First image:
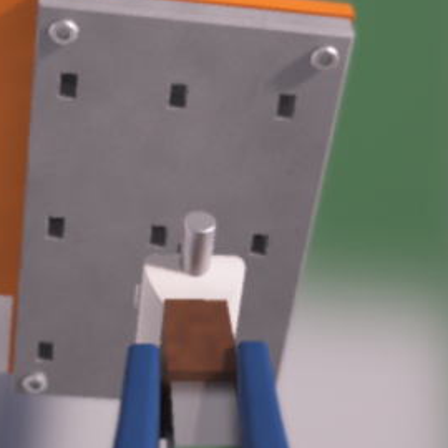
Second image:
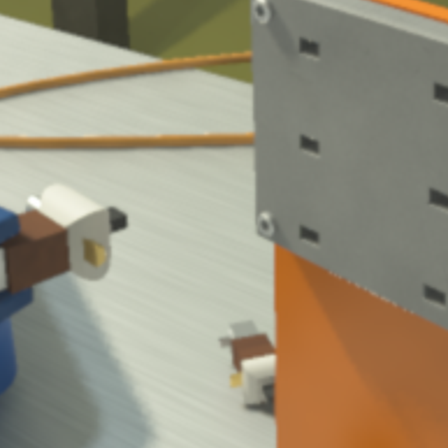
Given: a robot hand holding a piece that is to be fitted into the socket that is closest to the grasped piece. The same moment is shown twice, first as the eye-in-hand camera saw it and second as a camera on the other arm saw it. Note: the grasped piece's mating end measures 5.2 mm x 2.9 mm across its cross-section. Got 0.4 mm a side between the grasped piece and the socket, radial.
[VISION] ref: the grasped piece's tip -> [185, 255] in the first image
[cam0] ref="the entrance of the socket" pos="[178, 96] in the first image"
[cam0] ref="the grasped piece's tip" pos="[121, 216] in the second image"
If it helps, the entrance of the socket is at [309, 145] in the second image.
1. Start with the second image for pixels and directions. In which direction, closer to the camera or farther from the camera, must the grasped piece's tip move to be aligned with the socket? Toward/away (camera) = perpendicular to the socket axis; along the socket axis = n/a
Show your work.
The second image: tip at [121, 216], socket at [309, 145]
The first image: tip at [185, 255], socket at [178, 96]
Let g be the gap along the axis, d the offset away from the second image's camera, and s the offset downward in the second image
s ≈ -2.0 mm
In the second image it looks 39.2 mm out along the axis: 0.77 g + 0.64 d = 39.2
In the first image it looks 24.8 mm out along the axis: 0.53 g - 0.75 d + 0.38 s = 24.8
Solving: g = 49.9 mm, d = 1.2 mm
=> closer

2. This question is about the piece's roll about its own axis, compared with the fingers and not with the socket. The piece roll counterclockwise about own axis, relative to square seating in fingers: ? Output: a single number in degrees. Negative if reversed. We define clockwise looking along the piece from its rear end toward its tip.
-6

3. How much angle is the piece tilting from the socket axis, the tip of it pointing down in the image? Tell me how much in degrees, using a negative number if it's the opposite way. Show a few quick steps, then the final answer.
Tip at [121, 216]
20 mm back along its center line: [34, 245]
If it were straight, that would be at [37, 252]
The difference has a component of 6.7 px up in the image
At about 5.32 px/mm, that's 6.7 / 5.32 = 1.3 mm
Its rear end leans asin(1.3 / 20) = 4° that way, so its tip points down in the image
=> +4
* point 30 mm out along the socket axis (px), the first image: [178, 187]
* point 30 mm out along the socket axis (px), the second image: [206, 190]
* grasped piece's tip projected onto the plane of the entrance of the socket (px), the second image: [301, 139]
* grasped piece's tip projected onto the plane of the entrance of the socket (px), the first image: [183, 87]

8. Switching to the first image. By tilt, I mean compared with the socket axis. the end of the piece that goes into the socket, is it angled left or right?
left

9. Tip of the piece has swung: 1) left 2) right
1
